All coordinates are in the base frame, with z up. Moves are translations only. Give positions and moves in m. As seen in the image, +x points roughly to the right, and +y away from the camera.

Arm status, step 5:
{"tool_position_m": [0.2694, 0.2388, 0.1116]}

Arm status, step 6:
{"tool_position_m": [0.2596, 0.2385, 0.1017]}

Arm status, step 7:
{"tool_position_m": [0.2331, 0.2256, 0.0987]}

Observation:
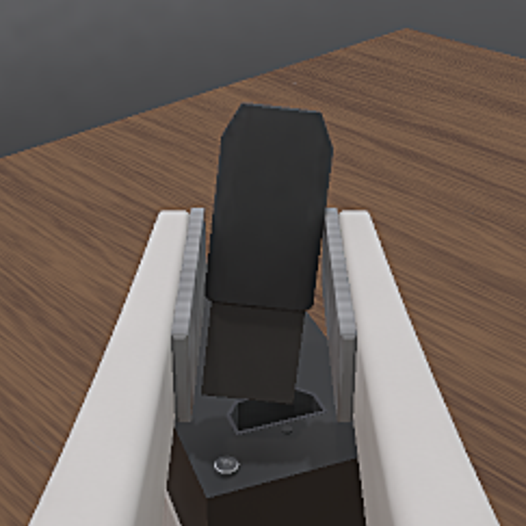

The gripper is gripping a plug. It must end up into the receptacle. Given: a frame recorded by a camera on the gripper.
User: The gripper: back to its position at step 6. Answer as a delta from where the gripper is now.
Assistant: [0.0265, 0.0129, 0.0030]
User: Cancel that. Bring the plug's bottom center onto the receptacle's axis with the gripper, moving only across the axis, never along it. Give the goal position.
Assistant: [0.2378, 0.2321, 0.0987]
